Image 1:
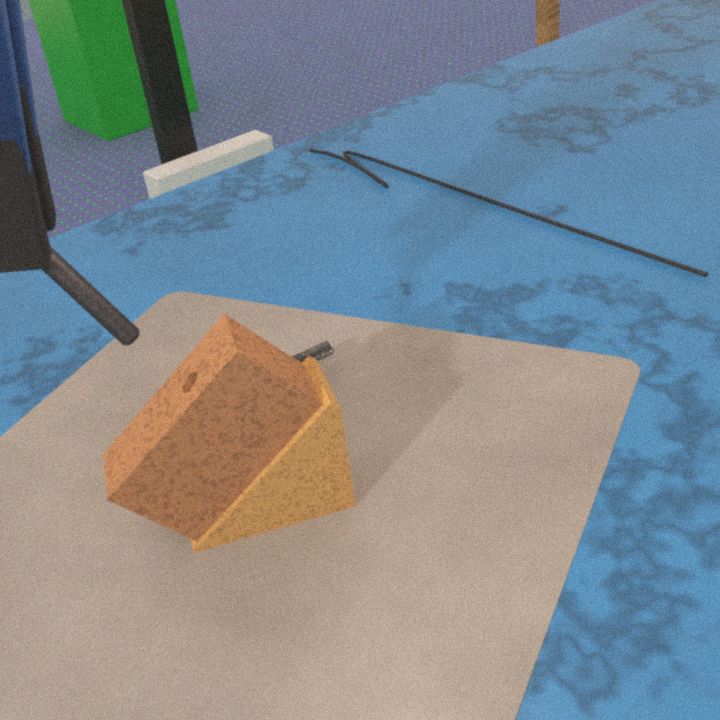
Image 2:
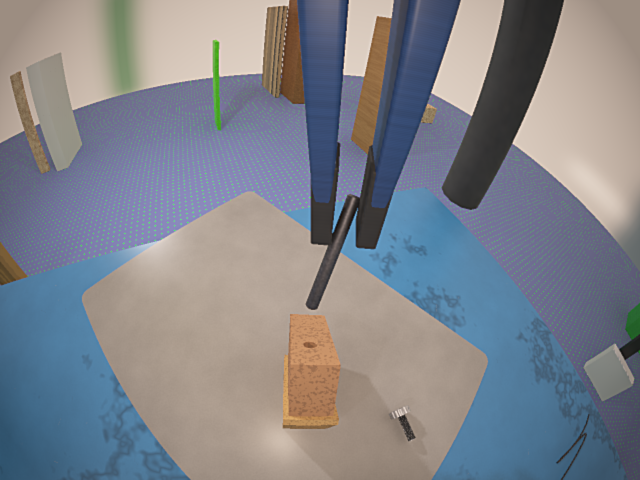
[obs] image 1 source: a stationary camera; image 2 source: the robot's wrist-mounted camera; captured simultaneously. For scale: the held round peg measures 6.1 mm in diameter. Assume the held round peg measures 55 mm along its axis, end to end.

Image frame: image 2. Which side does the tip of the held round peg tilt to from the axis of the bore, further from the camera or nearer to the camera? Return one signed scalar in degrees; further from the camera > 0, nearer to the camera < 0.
6

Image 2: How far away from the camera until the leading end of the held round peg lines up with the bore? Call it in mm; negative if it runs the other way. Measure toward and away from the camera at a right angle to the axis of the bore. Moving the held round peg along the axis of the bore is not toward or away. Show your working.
Image 2: tip at (310, 307), bore at (310, 344)
Image 1: tip at (134, 339), bore at (189, 382)
Let g be the gap along the axis, d the offset away from image 2's camera, and s the offset to the right in image 2
s ≈ -1.1 mm
In image 2 it looks 17.4 mm out along the axis: 0.88 g + 0.48 d = 17.4
In image 1 it looks -2.5 mm across the axis (down is positive): 0.87 d - 0.49 s = -2.5
Solving: g = 21.7 mm, d = -3.5 mm
Answer: 3.5

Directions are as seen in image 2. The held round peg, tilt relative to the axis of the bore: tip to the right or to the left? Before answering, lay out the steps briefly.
Tip at (310, 307)
50 mm back along its center line: (350, 206)
If it were straight, that would be at (319, 199)
The difference has a component of 30.7 px to the right
At about 2.31 px/mm, that's 30.7 / 2.31 = 13.3 mm
Its rear end leans asin(13.3 / 50) = 15° that way, so its tip points to the left
Answer: Left
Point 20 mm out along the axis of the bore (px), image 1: (131, 348)
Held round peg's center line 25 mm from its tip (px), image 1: (64, 275)
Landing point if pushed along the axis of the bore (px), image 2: (307, 347)
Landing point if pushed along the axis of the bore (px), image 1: (197, 376)
